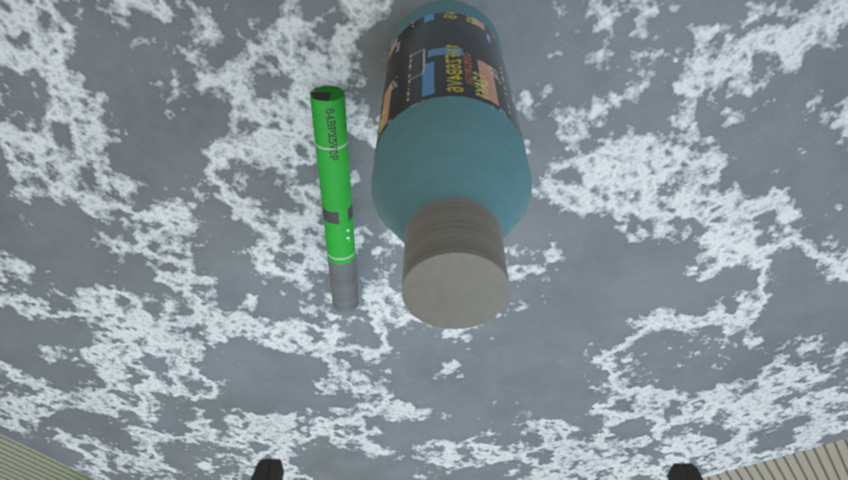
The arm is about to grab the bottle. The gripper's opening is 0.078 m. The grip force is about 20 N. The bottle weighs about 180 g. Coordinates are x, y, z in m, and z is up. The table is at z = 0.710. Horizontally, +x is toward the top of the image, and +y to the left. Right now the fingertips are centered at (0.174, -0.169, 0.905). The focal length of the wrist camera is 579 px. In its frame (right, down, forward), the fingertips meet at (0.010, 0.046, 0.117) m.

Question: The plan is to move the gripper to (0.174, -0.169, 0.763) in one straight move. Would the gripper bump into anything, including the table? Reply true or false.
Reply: true

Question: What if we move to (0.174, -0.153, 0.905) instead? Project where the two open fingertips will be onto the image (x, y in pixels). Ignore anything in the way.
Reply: (204, 462) and (588, 467)

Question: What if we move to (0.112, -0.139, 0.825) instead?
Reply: (270, 346) and (477, 348)
